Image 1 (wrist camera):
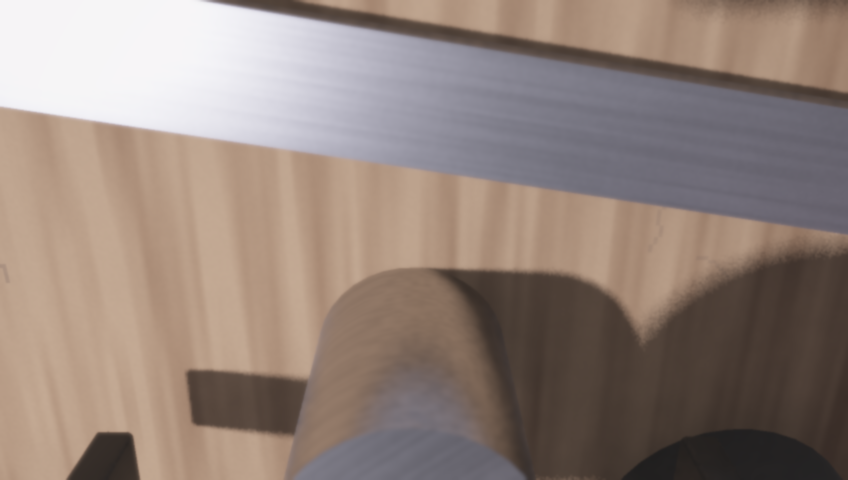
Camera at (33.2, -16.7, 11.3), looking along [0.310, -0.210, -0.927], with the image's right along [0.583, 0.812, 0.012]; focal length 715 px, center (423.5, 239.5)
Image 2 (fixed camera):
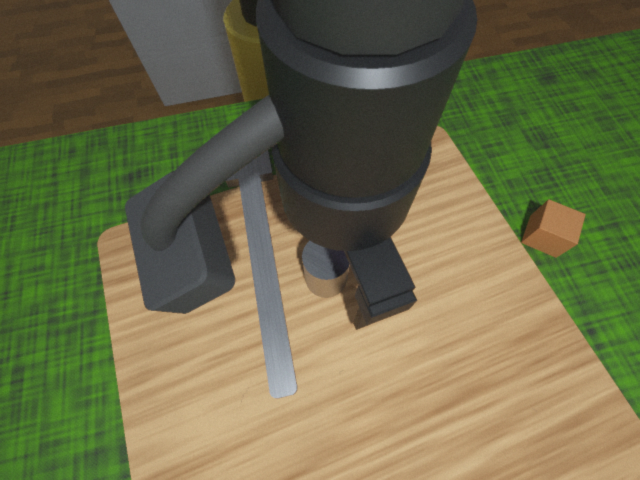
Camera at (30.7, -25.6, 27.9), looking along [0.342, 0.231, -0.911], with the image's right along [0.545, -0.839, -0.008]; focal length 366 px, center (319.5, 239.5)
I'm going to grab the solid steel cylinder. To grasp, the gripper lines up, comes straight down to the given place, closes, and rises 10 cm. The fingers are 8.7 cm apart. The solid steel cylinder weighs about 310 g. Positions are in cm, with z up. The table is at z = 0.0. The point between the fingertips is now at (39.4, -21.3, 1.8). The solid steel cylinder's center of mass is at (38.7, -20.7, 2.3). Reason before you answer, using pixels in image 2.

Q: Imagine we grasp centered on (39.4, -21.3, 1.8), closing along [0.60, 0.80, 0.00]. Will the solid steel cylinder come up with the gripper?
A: Open fingertips: (318, 218) and (360, 319)
Their height above the table: 1.8 cm
Way in: clear.
The fingers overlap it by 2.7 cm from their tips.
Width at the pads: 3.2 cm
Once gripped, the pads press on it about 15° from head-on.
Weight: about 310 g
Center of mass: (326, 267), 1.0 cm horizontally from the middle of where it's gripped
The pads can hold that.
Answer: Yes.
